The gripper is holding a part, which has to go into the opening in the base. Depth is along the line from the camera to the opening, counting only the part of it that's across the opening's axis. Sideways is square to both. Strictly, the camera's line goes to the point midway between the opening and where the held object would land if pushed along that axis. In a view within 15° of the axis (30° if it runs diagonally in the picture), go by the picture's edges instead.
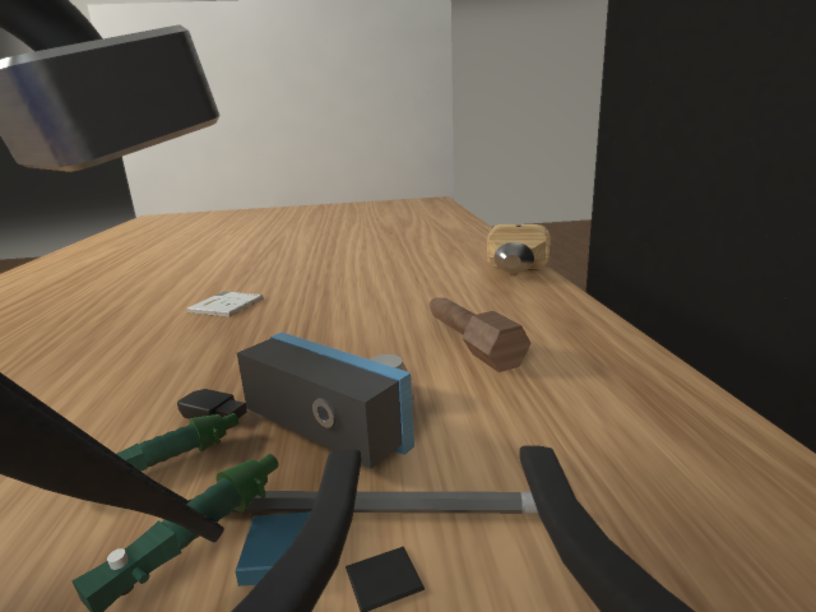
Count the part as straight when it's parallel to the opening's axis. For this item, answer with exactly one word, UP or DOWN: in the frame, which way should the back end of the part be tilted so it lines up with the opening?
UP
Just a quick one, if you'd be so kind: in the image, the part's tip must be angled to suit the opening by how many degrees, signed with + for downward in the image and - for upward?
+3°
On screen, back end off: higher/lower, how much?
Lower, 3°
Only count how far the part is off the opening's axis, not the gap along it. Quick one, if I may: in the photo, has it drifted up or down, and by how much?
Down, 5.3 mm
